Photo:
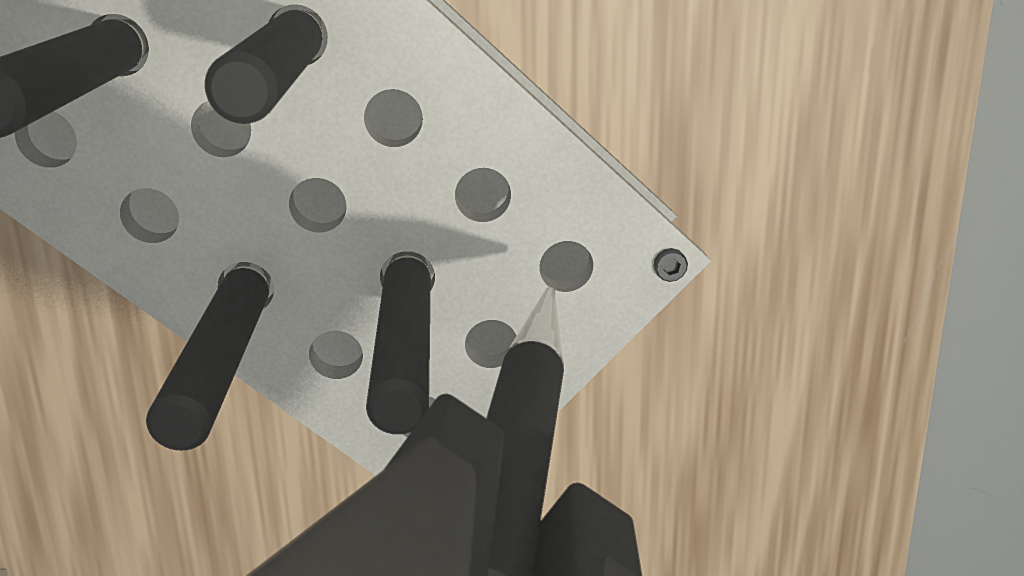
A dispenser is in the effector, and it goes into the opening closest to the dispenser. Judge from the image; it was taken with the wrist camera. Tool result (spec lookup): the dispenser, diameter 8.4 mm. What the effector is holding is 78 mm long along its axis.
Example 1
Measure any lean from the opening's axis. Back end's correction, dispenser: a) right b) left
a
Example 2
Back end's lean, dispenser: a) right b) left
b
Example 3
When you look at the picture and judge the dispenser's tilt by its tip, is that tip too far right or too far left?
The tip is too far right.
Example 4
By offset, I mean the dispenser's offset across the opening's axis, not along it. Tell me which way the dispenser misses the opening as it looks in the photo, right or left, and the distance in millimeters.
Left, 4.0 millimeters
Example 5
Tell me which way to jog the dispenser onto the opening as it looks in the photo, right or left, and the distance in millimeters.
Right, 4.0 millimeters
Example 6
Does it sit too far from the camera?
No.
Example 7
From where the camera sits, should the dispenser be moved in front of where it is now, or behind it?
behind
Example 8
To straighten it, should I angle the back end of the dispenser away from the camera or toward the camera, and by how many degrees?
Away from the camera, 3 degrees
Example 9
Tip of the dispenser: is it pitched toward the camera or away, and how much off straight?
Away, 3°
